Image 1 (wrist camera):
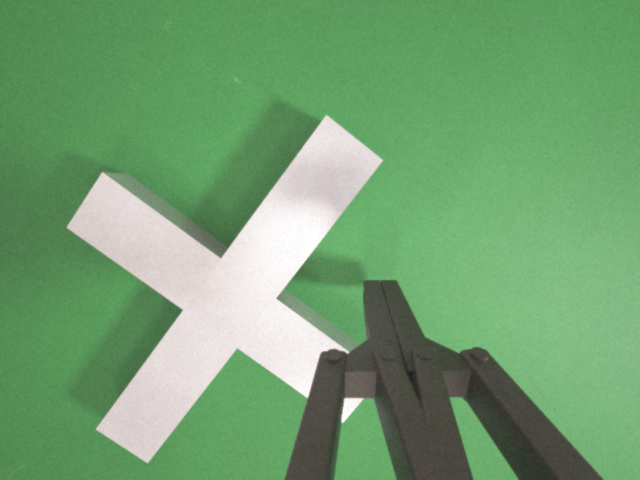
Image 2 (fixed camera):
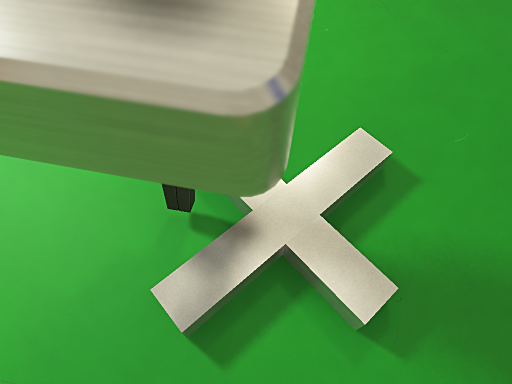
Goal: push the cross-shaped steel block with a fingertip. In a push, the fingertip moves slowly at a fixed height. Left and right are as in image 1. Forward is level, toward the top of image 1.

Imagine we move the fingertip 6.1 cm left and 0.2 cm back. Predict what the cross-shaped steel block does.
It slides along with almost no turn.

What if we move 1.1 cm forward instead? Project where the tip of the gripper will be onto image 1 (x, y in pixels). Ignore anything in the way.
[380, 265]

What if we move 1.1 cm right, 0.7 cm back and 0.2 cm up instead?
[407, 309]
